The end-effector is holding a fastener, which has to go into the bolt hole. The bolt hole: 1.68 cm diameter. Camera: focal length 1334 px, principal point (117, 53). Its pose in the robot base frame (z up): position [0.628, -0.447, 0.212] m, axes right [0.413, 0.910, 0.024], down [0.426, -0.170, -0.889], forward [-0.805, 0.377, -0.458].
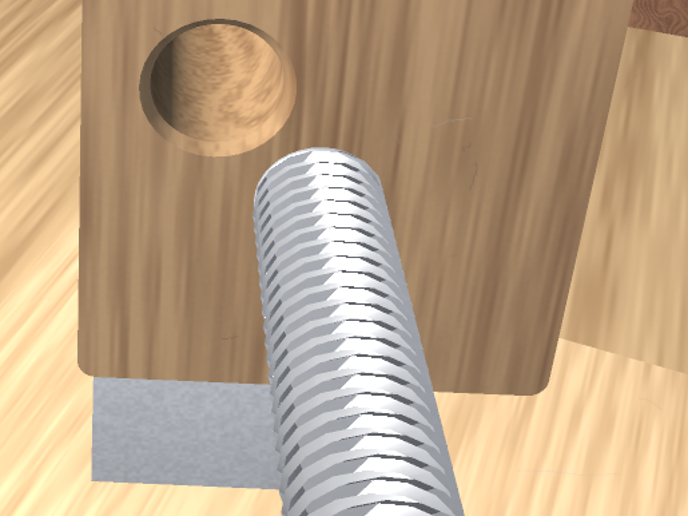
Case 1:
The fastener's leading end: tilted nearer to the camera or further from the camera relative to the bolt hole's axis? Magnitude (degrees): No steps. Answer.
nearer, 1 degree
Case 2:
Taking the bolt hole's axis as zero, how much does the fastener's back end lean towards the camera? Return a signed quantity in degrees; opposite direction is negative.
-1
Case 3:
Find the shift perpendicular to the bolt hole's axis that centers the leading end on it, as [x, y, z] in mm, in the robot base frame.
[-5.5, -11.0, 9.5]
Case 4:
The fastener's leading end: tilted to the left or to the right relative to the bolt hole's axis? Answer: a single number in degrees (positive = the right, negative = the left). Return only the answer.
0
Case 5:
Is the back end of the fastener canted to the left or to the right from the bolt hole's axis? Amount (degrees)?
0 degrees
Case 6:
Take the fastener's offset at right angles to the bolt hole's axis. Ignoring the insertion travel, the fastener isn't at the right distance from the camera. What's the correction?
Bring it closer to the camera.
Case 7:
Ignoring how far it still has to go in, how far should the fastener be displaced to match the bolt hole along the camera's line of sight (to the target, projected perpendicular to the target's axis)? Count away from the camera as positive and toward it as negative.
-11 mm
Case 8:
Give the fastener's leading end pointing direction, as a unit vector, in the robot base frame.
[-0.90, 0.44, 0.02]
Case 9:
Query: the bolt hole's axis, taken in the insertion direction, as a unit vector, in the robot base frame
[-0.89, 0.45, 0.00]
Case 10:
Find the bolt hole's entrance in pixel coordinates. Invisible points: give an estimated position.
(217, 89)
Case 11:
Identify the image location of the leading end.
(317, 199)
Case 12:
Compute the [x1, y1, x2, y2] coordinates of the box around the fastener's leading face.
[257, 148, 377, 247]
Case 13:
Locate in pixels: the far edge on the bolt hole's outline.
(225, 147)
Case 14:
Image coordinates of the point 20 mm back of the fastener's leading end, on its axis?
(335, 304)
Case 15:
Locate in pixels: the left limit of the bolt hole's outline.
(150, 97)
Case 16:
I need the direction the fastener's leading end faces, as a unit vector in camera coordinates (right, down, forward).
[0.03, -0.47, 0.88]
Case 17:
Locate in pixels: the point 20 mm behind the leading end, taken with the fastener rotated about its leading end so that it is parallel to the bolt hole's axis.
(335, 302)
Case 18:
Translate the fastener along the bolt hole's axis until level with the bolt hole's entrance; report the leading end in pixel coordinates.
(310, 158)
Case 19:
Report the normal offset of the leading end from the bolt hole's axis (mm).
16 mm
